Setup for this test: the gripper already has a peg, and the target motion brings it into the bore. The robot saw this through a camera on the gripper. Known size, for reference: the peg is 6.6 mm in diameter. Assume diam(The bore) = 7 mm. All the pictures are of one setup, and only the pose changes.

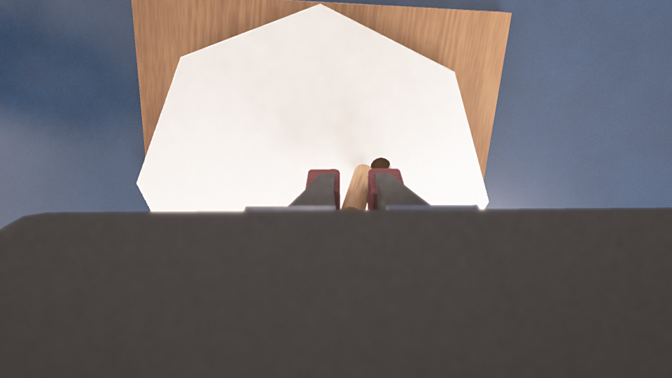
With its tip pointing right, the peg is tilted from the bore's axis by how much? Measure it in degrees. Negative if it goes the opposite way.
7.8
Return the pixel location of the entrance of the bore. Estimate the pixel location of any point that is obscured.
(380, 167)
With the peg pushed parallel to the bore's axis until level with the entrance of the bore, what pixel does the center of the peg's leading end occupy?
(362, 169)

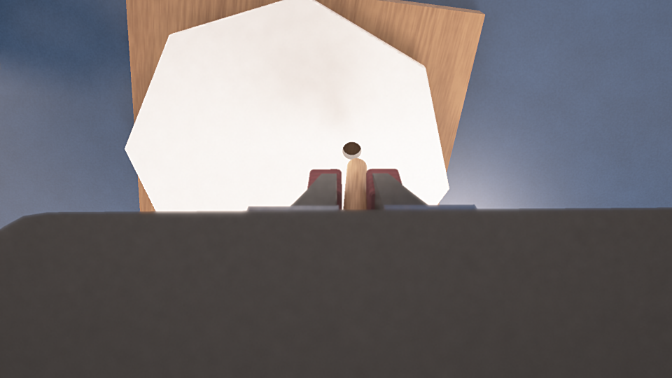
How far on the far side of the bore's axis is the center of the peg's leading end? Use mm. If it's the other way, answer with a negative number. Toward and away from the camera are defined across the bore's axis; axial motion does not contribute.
-1.7
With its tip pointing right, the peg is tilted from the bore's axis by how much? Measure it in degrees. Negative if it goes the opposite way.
1.8
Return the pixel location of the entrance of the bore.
(351, 150)
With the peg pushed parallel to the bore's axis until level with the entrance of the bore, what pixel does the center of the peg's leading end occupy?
(356, 146)

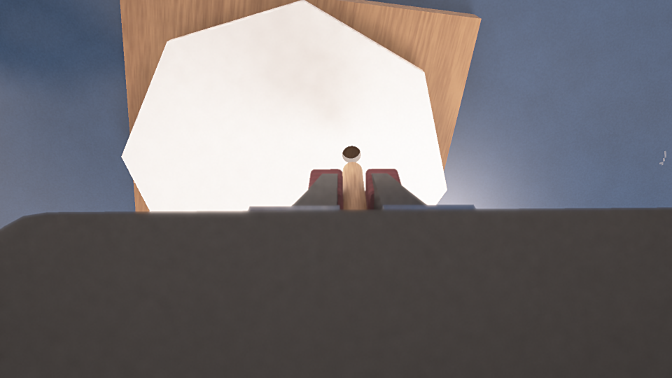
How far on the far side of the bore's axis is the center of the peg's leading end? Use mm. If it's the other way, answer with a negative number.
-2.4
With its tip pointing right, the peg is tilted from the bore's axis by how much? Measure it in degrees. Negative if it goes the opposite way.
1.1
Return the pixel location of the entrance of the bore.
(351, 154)
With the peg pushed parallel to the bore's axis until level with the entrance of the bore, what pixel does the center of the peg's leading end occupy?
(349, 148)

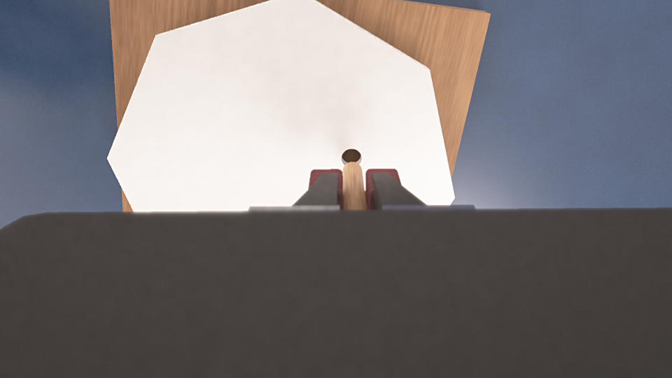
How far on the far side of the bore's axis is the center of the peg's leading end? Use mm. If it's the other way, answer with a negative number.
1.6
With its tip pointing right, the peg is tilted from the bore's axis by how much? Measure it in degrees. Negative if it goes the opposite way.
-0.1
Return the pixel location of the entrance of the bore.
(351, 158)
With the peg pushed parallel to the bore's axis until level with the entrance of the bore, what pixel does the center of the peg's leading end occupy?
(351, 162)

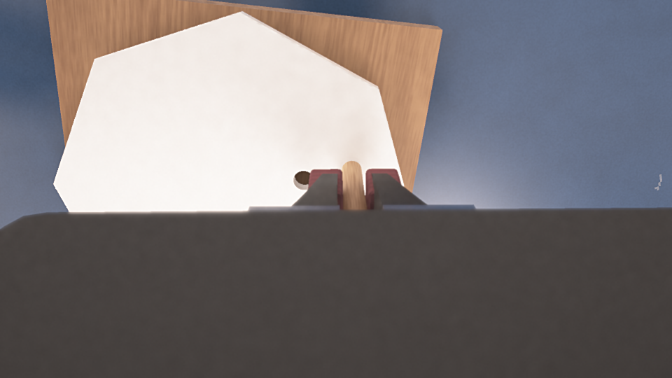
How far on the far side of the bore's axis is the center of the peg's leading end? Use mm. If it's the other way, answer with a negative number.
-4.8
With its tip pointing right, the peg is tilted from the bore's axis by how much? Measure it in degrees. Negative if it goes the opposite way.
-0.7
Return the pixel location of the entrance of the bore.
(303, 180)
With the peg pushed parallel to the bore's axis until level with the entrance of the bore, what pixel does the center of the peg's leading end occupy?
(351, 169)

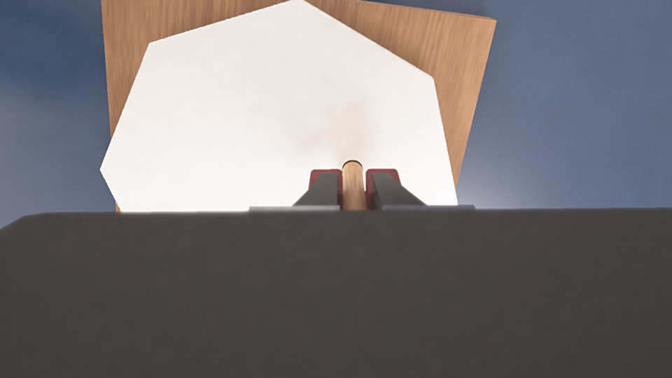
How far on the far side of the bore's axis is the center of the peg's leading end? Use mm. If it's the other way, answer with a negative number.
0.0
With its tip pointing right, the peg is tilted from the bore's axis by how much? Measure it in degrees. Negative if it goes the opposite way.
0.0
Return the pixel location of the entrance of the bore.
(352, 169)
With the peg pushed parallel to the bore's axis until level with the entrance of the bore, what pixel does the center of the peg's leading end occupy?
(352, 169)

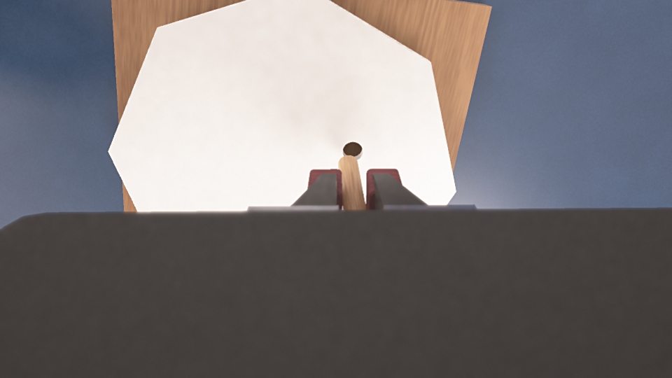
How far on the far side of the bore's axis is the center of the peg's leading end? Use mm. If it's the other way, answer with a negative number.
1.1
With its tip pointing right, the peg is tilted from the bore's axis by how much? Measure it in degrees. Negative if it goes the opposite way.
-2.7
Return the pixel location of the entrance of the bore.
(352, 151)
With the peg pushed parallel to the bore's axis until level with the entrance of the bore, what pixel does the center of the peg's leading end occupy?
(347, 155)

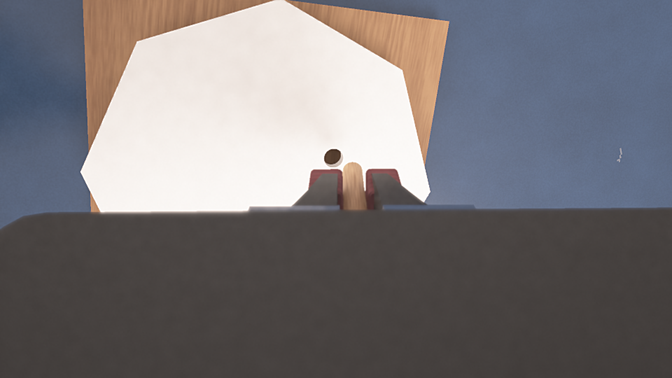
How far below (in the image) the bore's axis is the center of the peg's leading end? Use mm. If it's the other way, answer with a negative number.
0.9
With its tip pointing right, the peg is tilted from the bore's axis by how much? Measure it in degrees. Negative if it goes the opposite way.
10.2
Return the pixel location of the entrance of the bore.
(333, 158)
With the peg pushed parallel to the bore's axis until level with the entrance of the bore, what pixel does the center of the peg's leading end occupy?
(344, 160)
